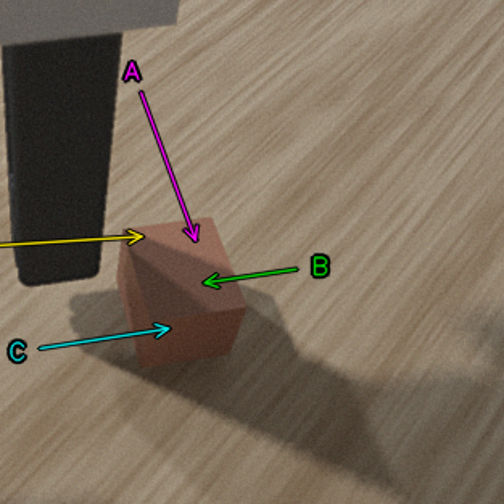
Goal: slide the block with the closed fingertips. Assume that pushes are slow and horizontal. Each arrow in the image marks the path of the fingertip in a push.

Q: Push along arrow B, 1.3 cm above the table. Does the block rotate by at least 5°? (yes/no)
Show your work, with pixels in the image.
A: The push goes from (296, 269) to (204, 282).
In the image, it goes mostly left.
The center of mass is at (176, 292). Projected to the push's height, it's at (177, 286).
The push's line passes through the center of mass.
Pushing left, through the center of mass, slides it with almost no turn.
Answer: no
